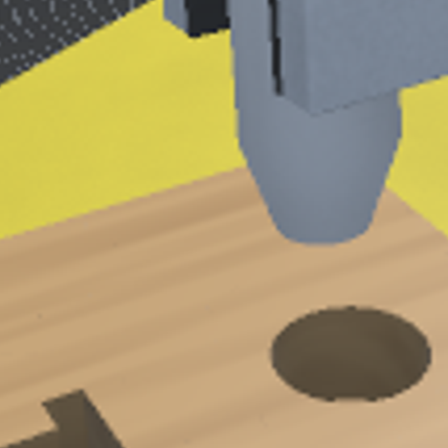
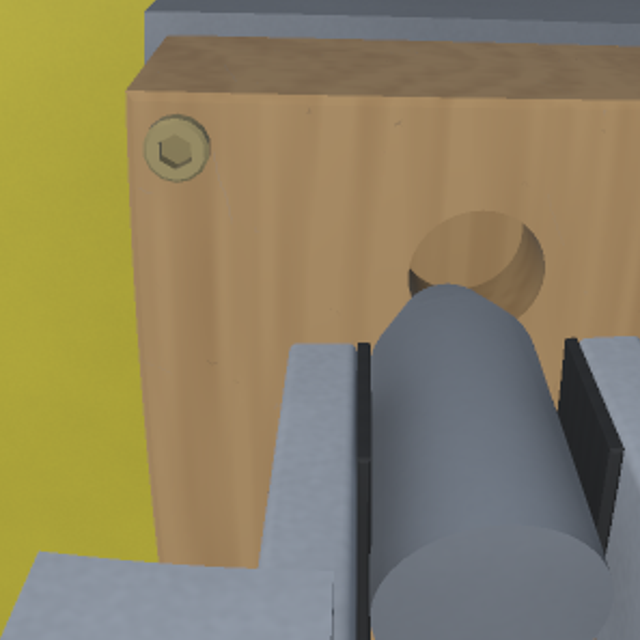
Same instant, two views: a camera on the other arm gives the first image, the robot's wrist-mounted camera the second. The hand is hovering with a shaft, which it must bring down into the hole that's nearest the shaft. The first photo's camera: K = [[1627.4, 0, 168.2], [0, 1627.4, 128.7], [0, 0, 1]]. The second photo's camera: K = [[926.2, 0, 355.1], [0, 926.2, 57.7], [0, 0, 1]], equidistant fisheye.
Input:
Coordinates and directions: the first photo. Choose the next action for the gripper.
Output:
Swing the shaft's back end 3 degrees nearer to the camera, pivoting on its tip. Shift the shaft 2.3 mm to the right and 4.7 mm nearer to the camera. Then slide it straight in.
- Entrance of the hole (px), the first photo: (350, 352)
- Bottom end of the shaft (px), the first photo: (322, 221)
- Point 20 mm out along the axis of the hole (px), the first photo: (346, 171)
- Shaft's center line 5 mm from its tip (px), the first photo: (320, 174)
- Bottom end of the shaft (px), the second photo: (445, 325)
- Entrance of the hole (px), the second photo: (477, 274)
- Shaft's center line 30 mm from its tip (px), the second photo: (479, 526)
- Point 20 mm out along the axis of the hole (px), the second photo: (514, 370)
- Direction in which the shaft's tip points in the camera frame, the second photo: [0.01, -0.20, 0.98]
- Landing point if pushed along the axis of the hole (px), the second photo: (430, 272)
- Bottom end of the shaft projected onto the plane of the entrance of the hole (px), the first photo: (325, 324)
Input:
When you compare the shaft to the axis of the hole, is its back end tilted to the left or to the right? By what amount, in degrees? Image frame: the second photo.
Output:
Left, 3 degrees
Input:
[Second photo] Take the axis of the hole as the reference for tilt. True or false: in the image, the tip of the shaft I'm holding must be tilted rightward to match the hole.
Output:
False
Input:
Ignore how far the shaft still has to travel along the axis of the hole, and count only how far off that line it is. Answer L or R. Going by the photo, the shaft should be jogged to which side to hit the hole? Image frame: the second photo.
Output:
R
